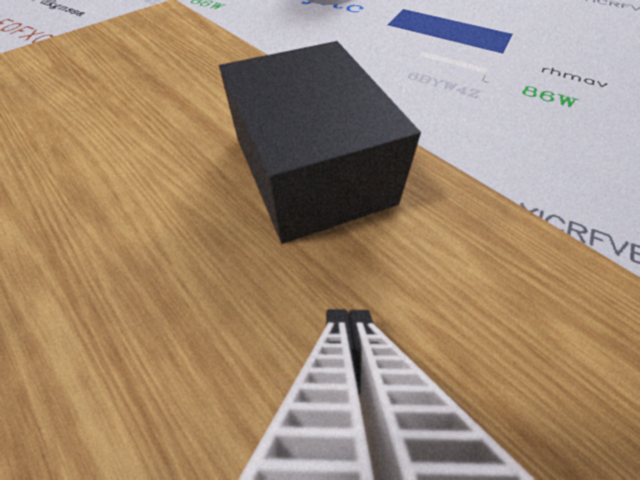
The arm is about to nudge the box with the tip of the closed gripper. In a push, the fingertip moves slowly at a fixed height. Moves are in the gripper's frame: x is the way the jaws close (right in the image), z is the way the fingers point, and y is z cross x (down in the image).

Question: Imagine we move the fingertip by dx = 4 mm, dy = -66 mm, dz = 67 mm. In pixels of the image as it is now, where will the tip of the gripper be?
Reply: (350, 164)

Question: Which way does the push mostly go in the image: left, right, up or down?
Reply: up

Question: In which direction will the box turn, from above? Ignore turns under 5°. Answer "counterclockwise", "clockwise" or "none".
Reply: counterclockwise
